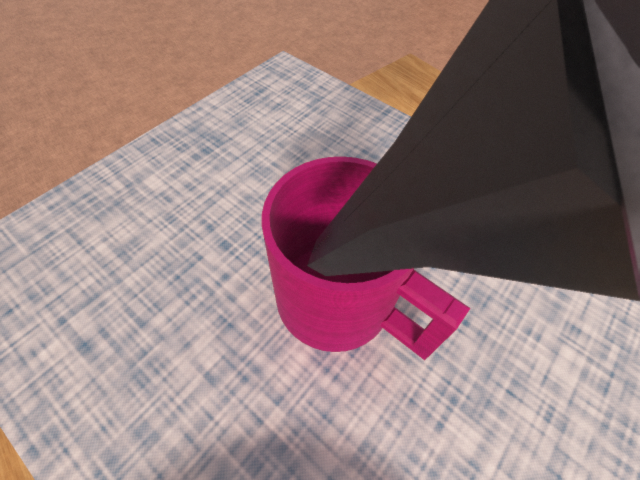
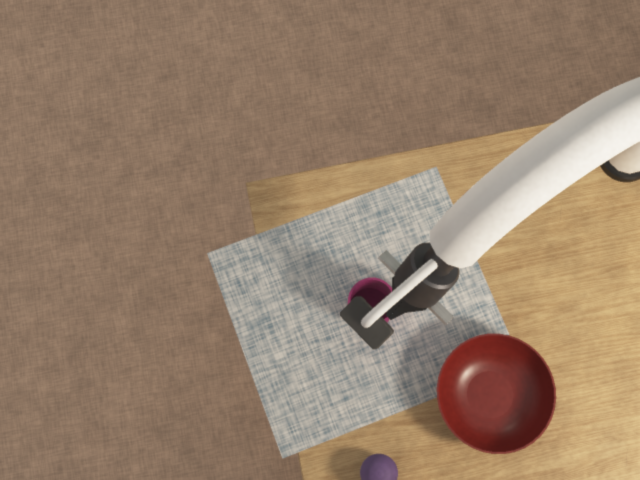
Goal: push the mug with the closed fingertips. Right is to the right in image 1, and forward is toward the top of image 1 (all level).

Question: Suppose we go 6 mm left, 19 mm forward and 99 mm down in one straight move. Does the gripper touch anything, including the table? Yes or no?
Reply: Yes
